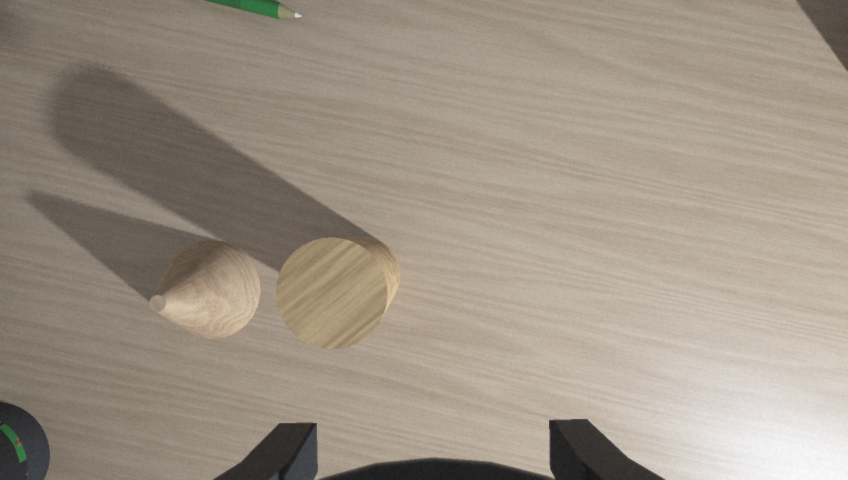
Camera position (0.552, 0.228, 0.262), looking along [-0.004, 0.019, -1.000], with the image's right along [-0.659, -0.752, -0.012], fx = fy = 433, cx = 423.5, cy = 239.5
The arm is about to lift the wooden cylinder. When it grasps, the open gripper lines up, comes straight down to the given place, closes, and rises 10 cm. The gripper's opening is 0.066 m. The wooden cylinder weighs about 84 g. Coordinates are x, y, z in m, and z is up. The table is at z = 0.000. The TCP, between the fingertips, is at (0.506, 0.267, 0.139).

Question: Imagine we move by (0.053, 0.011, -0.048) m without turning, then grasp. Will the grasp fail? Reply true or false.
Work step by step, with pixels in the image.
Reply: Open fingertips: (240, 305) and (406, 302)
Their height above the table: 0.091 m
Way in: clear.
Between the pads: nothing. They close 0.010 m short of it.
Answer: true

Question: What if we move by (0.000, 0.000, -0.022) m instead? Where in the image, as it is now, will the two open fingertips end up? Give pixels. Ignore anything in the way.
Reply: (334, 414) and (530, 411)

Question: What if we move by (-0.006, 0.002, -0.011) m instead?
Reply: (334, 450) and (548, 447)
